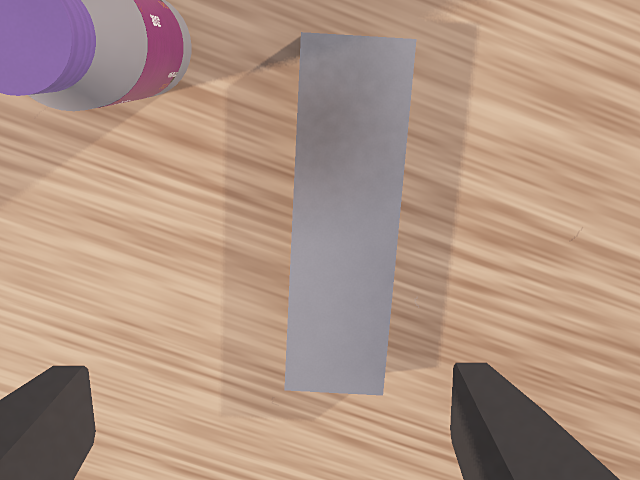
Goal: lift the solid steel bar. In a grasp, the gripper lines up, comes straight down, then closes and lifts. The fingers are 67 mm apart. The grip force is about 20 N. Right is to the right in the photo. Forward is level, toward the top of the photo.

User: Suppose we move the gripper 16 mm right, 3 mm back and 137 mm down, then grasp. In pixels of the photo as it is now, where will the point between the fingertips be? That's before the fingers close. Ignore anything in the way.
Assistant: [339, 228]

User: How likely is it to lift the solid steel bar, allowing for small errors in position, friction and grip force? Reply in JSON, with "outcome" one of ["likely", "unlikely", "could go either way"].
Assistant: {"outcome": "likely"}

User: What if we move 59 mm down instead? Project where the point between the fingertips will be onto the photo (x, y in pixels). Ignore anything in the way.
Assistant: [288, 289]
